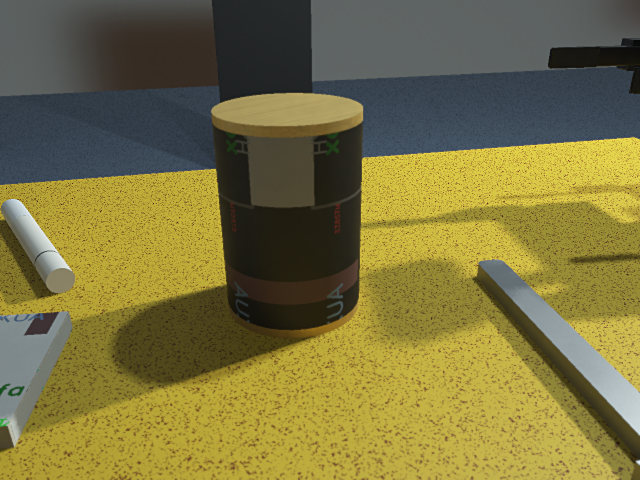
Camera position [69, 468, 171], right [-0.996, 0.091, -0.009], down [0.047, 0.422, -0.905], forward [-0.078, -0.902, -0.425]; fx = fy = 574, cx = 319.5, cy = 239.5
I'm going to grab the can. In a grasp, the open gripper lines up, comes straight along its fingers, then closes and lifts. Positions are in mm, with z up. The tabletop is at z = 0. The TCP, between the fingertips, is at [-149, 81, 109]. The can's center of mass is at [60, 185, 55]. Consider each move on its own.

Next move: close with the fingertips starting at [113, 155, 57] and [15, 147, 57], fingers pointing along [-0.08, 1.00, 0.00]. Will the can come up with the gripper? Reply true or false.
false

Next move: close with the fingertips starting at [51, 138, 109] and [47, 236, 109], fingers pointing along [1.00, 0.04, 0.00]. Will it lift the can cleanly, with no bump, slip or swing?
Yes
